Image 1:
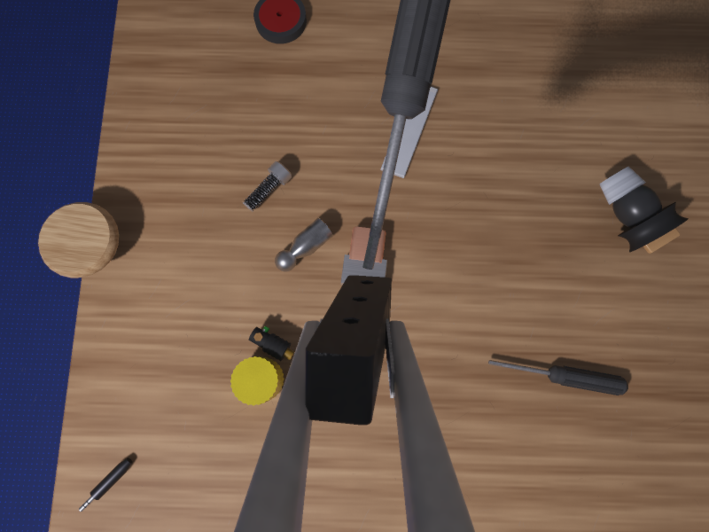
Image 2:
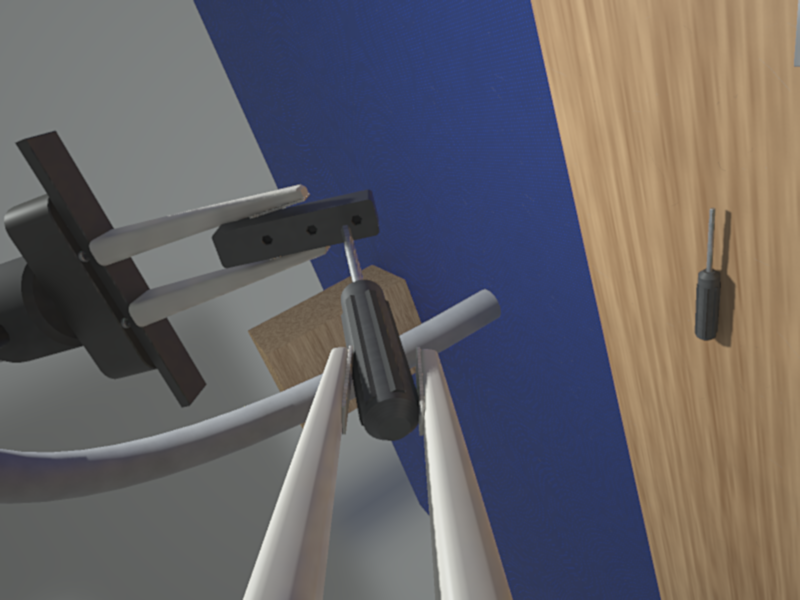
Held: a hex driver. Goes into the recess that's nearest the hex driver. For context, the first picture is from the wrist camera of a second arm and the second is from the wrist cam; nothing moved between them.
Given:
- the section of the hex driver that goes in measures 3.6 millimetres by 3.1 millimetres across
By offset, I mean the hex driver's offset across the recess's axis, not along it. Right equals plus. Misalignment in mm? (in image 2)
-4.0 mm
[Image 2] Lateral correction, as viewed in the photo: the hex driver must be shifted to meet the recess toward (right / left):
Right
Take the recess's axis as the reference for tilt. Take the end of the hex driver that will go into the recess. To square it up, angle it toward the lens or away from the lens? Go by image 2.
Away from the lens
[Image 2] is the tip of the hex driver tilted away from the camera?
no
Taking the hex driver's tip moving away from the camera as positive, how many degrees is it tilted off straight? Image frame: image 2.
-7.0°
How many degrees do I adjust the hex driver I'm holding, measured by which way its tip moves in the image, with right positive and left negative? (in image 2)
8.6°
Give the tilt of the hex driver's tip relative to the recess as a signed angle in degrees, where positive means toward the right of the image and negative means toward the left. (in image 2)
-8.6°
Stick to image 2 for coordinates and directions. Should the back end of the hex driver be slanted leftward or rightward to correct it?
It should be slanted leftward.
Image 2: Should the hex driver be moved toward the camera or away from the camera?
toward the camera
